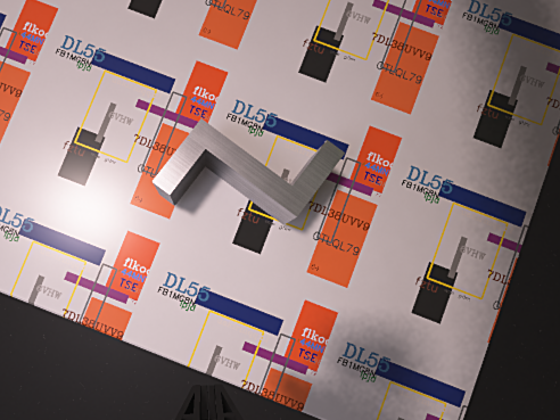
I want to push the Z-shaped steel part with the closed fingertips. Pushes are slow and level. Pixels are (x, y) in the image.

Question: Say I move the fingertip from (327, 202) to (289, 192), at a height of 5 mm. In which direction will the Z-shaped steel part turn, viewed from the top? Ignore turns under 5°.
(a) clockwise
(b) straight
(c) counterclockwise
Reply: b
